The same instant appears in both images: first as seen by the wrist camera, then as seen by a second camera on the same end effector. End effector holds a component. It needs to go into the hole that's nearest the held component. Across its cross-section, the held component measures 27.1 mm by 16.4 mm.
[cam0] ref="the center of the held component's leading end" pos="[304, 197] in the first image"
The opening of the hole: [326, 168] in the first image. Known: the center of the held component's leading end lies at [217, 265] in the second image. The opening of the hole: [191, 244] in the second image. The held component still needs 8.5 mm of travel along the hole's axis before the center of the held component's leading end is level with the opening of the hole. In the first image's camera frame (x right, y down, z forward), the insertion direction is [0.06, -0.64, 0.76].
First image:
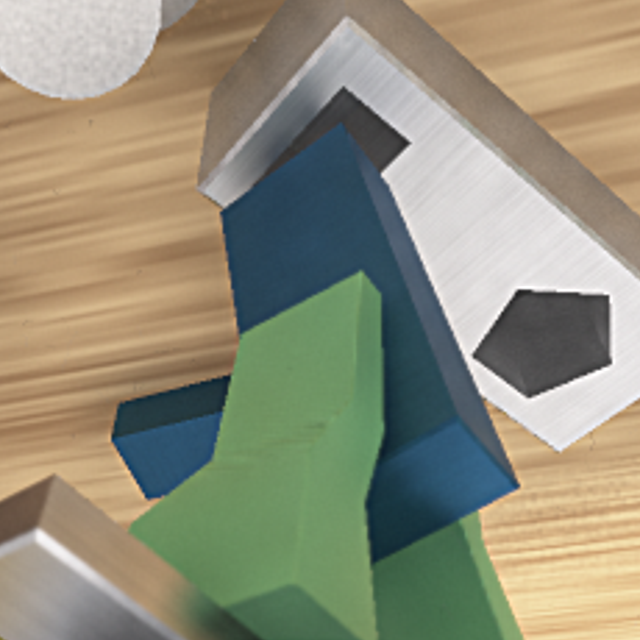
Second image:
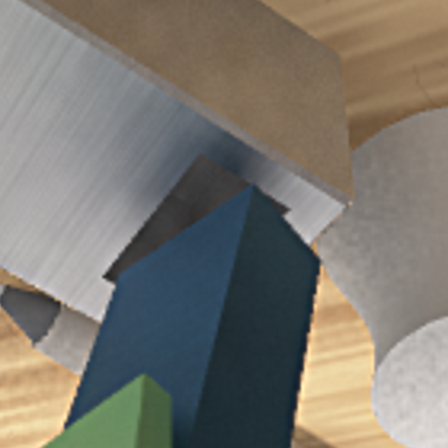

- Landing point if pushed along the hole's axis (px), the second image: [218, 234]
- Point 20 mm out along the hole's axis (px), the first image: [330, 221]
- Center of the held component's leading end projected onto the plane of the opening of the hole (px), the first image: [303, 176]
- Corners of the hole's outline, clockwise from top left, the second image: [200, 152], [290, 208], [184, 324], [101, 277]

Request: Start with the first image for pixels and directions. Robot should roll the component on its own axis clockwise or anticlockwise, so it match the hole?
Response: anticlockwise

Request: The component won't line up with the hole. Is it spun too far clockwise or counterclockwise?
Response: It's spun 14° too far clockwise.
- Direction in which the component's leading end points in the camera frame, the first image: [-0.07, -0.66, 0.75]
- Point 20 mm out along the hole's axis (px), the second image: [186, 321]

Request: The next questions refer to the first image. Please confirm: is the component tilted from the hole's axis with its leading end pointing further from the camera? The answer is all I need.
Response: No

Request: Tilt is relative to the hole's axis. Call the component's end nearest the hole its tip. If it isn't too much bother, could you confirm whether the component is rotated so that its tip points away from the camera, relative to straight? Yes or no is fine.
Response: No

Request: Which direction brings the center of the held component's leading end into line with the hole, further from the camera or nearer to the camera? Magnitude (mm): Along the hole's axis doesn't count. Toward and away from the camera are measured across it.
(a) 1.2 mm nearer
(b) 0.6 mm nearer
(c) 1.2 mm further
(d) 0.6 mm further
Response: a

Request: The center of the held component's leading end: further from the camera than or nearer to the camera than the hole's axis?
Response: Further

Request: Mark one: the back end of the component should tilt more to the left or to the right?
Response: left

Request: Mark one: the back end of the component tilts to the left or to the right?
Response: right
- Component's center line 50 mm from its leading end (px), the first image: [353, 368]
